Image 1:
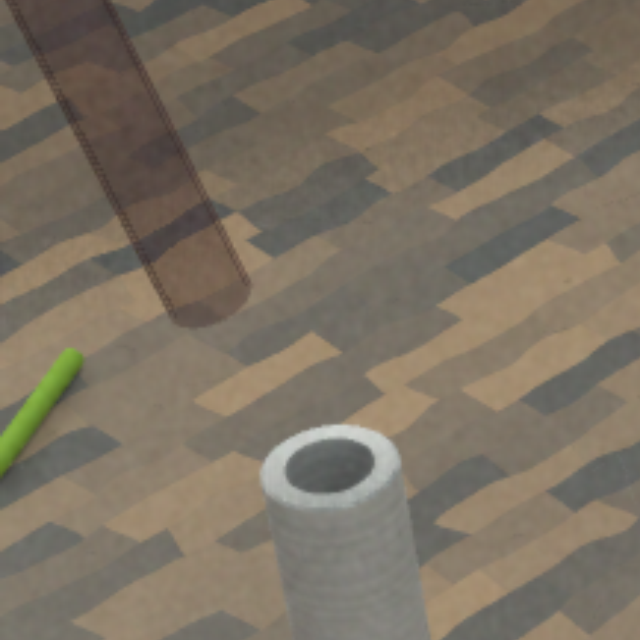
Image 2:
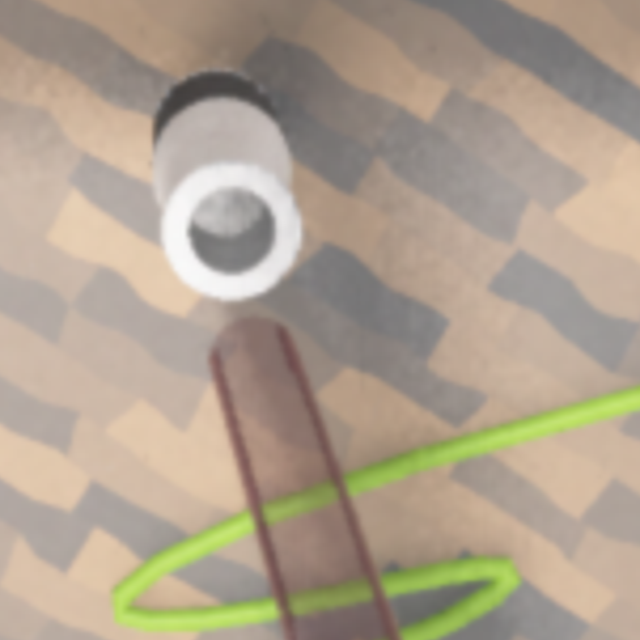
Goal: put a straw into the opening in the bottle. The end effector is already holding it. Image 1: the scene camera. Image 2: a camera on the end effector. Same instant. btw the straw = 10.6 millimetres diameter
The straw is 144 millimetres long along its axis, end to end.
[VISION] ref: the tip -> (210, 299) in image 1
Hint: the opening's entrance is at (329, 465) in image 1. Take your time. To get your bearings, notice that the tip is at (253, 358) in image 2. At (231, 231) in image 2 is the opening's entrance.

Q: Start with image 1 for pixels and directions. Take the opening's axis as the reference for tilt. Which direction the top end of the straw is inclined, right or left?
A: It is inclined to the left.
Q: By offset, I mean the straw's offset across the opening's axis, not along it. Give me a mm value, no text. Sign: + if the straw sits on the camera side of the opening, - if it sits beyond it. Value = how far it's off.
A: -3
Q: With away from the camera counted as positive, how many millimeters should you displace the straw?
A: -3 mm
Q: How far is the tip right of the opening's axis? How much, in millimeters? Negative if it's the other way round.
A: -10
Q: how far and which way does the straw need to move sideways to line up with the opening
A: 10 mm right
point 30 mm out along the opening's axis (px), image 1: (293, 270)
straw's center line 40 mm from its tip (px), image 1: (76, 35)
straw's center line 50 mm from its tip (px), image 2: (317, 561)
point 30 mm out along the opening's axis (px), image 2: (239, 275)
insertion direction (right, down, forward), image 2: [-0.01, -0.30, 0.95]
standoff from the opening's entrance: 26 mm
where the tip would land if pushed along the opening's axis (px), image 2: (245, 314)
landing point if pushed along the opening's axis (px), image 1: (244, 465)
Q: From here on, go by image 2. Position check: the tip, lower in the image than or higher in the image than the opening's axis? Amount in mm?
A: lower, 11 mm
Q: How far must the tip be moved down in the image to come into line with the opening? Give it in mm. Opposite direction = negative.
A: -11
